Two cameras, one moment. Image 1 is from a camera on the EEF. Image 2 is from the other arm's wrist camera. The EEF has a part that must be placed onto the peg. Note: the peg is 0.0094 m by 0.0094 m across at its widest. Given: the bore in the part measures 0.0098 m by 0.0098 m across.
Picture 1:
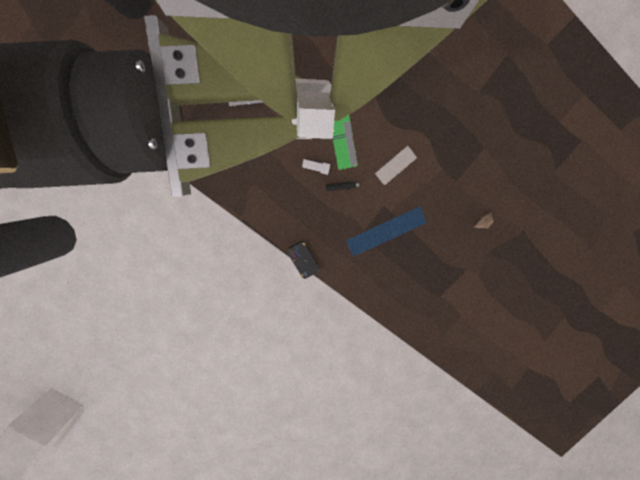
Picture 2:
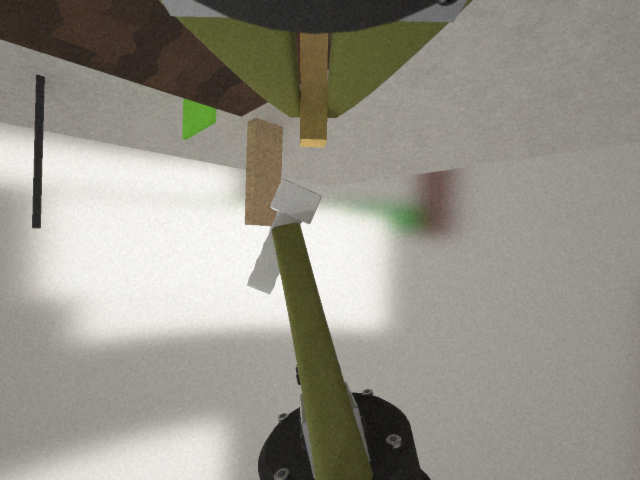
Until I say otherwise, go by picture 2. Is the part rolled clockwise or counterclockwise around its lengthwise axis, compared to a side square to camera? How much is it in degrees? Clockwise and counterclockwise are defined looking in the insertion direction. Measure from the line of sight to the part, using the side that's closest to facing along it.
0.3 degrees counterclockwise
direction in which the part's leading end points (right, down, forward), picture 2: [0.40, -0.92, 0.00]

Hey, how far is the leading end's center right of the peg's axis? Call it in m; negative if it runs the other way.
-0.0041

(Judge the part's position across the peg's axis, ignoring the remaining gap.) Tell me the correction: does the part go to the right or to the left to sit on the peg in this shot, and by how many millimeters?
To the right, 4.1 millimeters
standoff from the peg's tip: 0.0164 m

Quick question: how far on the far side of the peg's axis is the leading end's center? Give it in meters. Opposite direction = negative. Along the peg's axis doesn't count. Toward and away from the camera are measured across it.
0.0039

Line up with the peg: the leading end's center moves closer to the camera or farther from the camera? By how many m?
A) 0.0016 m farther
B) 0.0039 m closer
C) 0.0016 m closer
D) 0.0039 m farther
B

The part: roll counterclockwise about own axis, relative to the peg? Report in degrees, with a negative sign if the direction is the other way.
-1.1
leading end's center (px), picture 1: [310, 99]

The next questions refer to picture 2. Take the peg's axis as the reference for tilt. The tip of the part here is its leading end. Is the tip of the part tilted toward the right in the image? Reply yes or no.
yes
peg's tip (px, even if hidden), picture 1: [301, 98]
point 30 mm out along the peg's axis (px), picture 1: [300, 80]
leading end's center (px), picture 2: [301, 189]
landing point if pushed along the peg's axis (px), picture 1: [309, 107]
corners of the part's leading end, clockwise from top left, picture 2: [282, 177], [322, 195], [318, 199], [282, 183]
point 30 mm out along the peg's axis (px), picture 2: [312, 225]
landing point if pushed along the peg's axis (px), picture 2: [301, 146]
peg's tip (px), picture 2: [313, 143]
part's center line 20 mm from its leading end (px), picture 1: [312, 110]

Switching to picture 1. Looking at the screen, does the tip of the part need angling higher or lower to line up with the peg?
Lower
